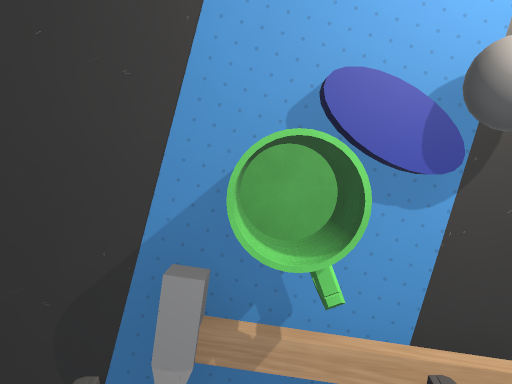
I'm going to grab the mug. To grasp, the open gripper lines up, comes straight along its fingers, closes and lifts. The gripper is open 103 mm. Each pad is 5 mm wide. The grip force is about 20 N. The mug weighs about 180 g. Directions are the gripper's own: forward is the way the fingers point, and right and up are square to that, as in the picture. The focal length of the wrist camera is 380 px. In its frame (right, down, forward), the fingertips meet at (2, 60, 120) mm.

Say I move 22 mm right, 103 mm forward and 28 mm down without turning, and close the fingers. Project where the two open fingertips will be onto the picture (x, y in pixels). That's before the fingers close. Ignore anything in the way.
(212, 282) and (386, 280)

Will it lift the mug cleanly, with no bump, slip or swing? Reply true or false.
true
